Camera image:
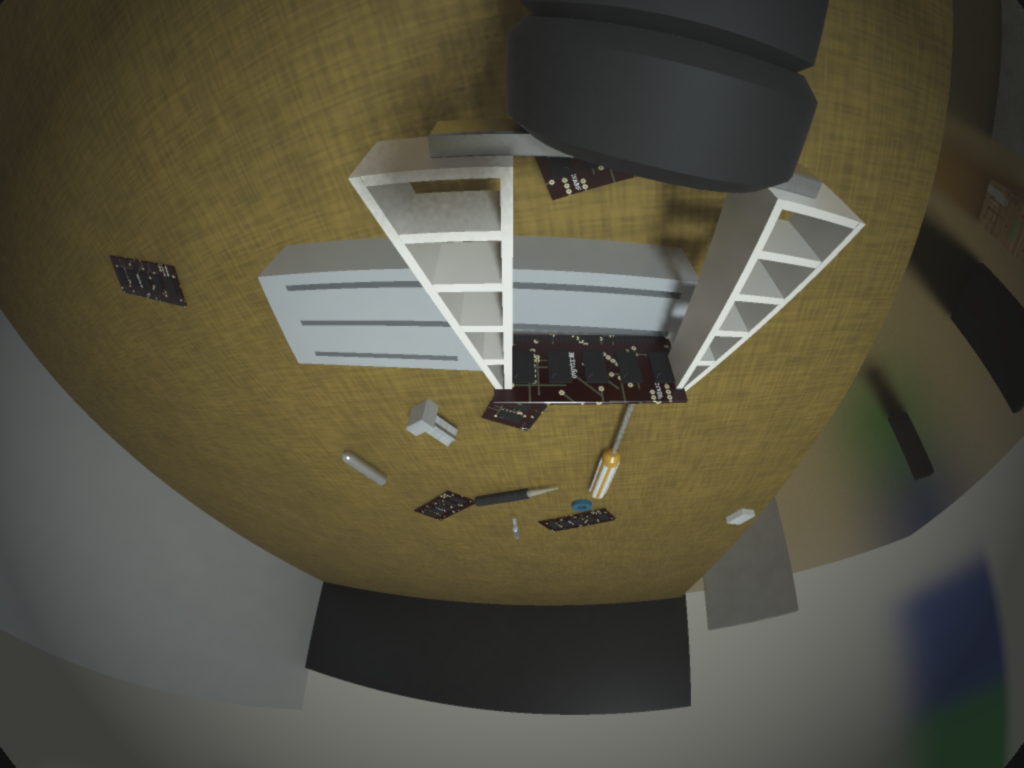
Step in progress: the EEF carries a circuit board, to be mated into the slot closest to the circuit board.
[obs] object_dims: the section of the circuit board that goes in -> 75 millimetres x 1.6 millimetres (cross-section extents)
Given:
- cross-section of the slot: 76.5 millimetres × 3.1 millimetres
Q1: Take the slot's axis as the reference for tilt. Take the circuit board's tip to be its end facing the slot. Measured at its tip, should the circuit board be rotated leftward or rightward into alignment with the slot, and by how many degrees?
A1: Rightward, 3°

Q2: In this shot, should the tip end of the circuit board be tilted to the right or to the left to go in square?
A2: It should be tilted to the right.

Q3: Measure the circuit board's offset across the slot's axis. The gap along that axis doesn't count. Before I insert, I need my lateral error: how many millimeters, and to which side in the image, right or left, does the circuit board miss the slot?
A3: 0.7 mm, right

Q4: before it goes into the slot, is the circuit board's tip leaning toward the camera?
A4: yes

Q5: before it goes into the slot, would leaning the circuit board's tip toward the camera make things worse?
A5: yes

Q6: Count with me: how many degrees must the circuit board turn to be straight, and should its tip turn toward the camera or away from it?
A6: 6 degrees, away from the camera.

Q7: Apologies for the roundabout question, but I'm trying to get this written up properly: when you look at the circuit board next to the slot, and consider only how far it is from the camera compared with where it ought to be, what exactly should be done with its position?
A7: Move it closer to the camera

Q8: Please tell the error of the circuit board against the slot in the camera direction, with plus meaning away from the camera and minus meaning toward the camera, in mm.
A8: +1.5 mm

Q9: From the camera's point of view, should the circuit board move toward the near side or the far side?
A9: Toward the near side.
